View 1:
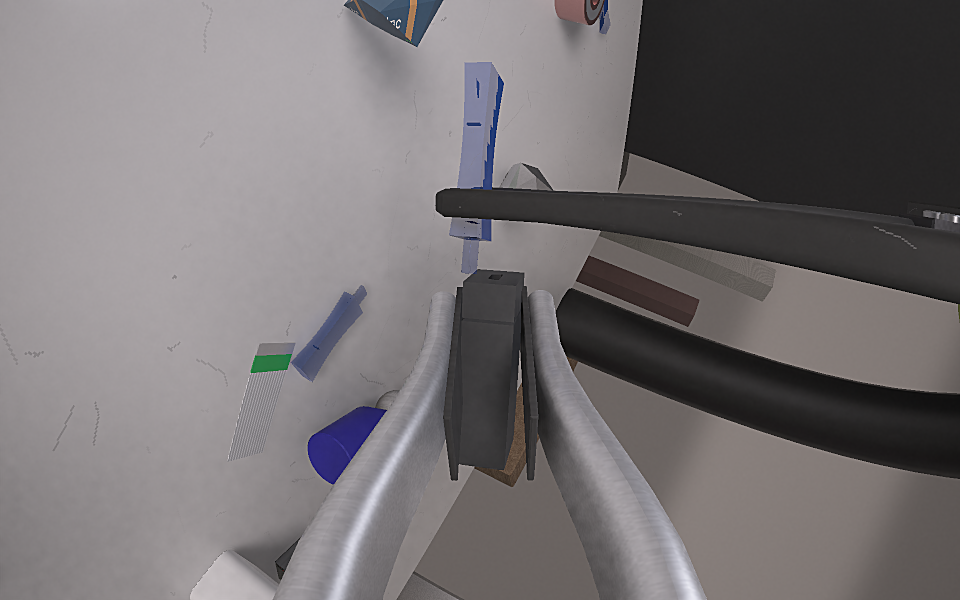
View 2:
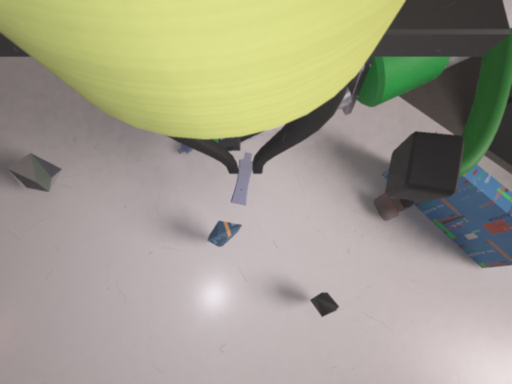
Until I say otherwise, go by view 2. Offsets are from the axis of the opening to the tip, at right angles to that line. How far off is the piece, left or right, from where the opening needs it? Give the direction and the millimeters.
14.1 mm right
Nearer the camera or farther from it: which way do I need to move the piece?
Nearer the camera.
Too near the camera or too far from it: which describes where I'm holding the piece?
Too far from it.
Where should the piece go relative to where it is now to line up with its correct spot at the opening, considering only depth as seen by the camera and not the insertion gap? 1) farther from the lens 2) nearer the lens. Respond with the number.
2
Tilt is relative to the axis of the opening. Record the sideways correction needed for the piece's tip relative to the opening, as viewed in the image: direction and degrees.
Left, 11°
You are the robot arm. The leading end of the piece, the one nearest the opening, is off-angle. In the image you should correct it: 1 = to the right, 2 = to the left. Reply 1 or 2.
2
